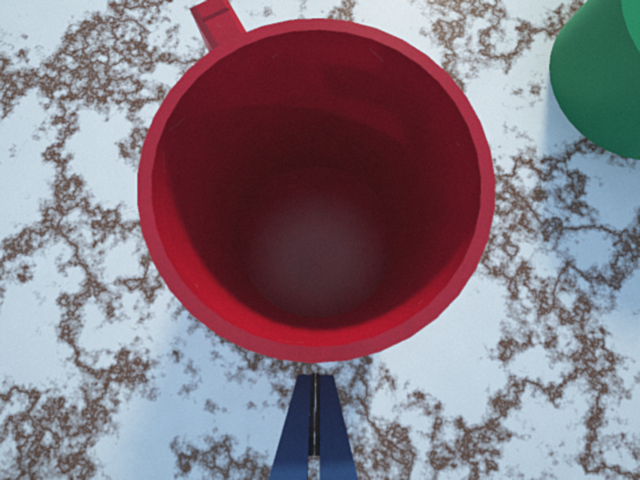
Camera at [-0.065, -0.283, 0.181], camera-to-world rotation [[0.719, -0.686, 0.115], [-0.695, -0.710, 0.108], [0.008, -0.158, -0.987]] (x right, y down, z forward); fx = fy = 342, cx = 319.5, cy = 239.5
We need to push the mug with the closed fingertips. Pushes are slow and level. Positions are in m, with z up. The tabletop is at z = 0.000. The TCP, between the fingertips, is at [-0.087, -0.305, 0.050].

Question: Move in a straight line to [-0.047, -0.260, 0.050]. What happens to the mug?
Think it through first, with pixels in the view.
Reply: The push goes from [315, 381] to [309, 219].
In the view, it goes mostly up.
The center of mass is at [310, 212]. Projected to the push's height, it's at [309, 208].
The push's line passes through the center of mass.
Pushing up, through the center of mass, slides it with almost no turn.
Answer: It slides along with almost no turn.
